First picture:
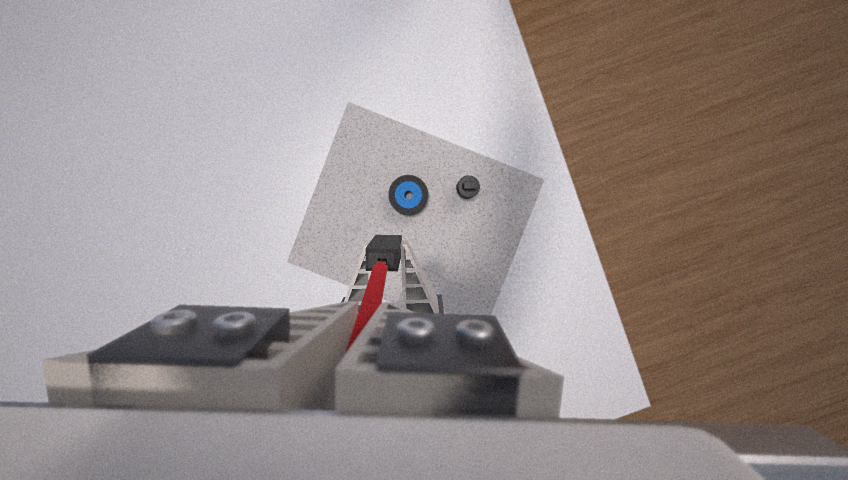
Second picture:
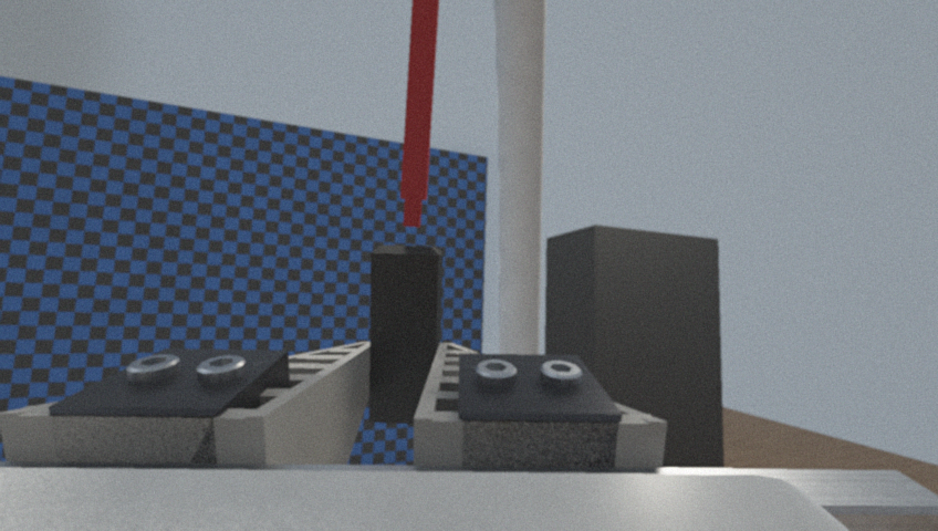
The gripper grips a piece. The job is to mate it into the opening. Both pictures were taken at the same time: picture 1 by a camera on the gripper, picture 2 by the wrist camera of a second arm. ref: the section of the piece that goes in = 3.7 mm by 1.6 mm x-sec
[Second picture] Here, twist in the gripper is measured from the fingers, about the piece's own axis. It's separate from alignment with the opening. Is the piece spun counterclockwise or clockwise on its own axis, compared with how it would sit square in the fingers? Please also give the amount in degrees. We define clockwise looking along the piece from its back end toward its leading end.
Can't tell exactly from this view: probably between 25° clockwise and 5° counterclockwise. I'd look again from closer, or from another side.
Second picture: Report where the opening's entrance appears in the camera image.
(411, 245)
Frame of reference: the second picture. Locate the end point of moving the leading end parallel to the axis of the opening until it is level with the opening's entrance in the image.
(411, 245)
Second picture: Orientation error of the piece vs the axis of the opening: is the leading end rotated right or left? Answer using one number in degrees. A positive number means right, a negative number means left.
-2
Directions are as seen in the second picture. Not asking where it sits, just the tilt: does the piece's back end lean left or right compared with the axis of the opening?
right
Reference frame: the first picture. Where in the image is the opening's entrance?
(382, 260)
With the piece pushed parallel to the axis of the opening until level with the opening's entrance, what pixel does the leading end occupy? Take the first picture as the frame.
(382, 260)
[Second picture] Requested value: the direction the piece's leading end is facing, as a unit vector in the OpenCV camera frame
[-0.07, 0.99, 0.07]
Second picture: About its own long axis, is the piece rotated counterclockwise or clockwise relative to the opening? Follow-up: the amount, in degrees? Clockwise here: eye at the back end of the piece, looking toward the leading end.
Hard to tell from this view: somewhere between 12° clockwise and 17° counterclockwise. A closer look or another angle would help.
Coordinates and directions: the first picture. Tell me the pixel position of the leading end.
(381, 263)
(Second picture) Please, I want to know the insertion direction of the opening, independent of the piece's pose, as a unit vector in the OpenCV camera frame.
[-0.03, 1.00, 0.06]
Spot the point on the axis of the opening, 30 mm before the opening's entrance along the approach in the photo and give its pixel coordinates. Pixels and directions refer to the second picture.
(413, 112)
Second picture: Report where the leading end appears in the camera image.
(411, 226)
